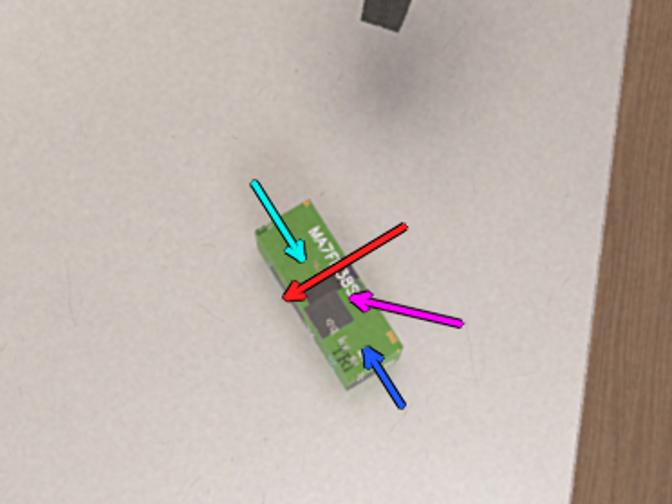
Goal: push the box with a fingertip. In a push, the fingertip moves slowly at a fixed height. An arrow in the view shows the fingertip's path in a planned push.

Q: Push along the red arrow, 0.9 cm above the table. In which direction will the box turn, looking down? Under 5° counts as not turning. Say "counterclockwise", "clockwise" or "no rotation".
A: counterclockwise
